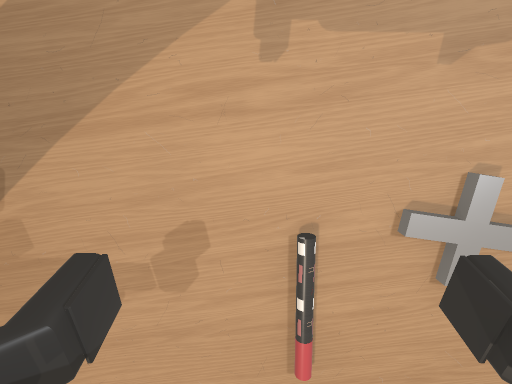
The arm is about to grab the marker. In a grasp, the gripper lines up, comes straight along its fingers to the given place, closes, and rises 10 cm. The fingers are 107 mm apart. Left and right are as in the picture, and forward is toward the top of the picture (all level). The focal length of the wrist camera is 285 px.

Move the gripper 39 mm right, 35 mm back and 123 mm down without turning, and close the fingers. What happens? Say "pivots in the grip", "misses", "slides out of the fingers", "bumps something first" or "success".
misses

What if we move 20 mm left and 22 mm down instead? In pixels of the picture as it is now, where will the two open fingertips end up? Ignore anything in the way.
(91, 251) and (361, 252)

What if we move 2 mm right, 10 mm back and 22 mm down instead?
(148, 274) and (414, 275)
